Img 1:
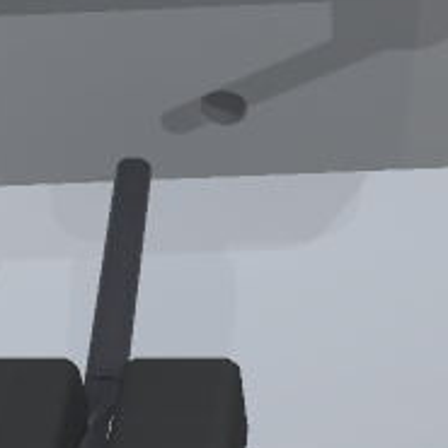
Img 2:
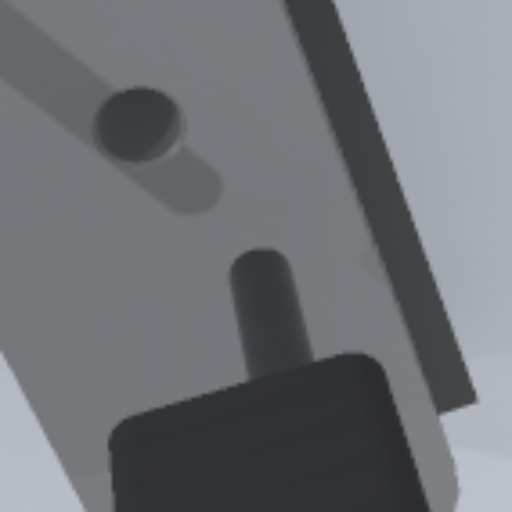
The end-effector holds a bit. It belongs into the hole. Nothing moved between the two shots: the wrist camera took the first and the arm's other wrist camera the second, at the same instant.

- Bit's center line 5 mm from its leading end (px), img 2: (270,318)
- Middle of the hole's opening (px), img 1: (223,110)
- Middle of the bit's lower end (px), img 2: (259,272)
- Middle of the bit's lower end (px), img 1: (134,167)
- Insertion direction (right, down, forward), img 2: [0.02, -0.53, 0.85]
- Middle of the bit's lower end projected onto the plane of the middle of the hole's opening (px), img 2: (251,234)
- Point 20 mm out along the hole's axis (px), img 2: (167,327)
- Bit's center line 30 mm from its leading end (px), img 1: (98,433)
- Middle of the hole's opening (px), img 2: (139,128)
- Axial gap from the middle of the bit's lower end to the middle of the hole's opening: 4 mm
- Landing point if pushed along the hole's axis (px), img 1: (140,138)

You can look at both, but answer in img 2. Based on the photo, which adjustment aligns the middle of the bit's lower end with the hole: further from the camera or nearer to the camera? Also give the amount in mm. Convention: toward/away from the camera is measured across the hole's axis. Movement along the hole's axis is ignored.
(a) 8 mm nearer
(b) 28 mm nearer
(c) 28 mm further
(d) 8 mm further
a

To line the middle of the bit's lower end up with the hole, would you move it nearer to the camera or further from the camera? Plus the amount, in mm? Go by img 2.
Nearer, 8 mm
